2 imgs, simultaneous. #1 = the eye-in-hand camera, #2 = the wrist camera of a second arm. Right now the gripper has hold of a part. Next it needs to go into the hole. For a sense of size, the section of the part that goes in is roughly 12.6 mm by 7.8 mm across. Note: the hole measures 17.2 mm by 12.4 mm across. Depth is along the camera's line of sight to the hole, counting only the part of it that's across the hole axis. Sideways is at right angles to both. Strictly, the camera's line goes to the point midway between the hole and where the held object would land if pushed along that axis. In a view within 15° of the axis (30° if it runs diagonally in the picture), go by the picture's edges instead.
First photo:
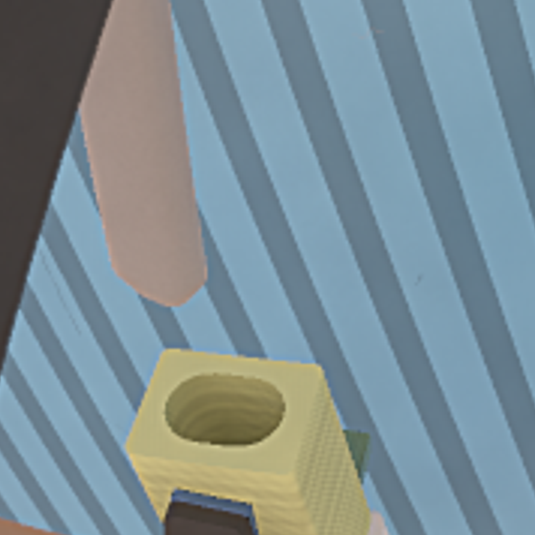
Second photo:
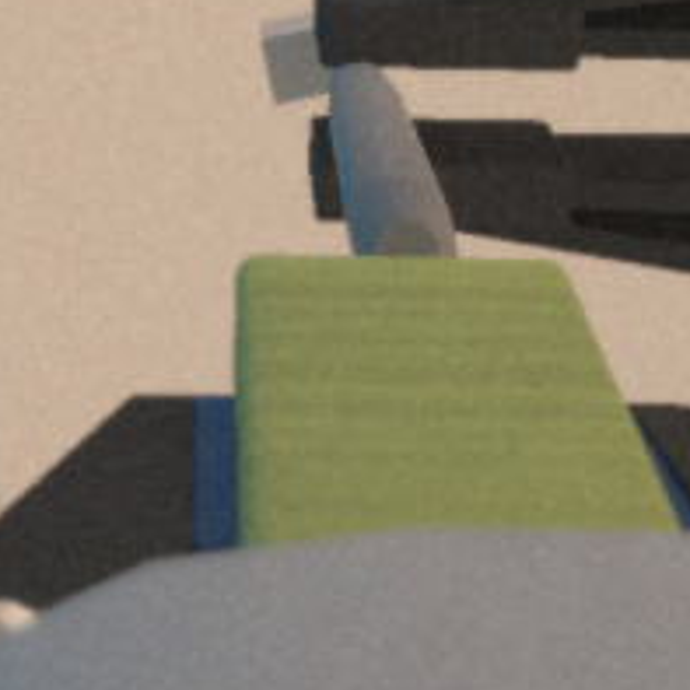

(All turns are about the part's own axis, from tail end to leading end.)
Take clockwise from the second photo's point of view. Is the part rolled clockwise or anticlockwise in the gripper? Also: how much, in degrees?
anticlockwise, 14°
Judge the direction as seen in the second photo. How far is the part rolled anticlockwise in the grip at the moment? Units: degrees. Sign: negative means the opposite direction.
14
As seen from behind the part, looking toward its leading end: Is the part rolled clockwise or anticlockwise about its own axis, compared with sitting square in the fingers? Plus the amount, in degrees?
clockwise, 14°
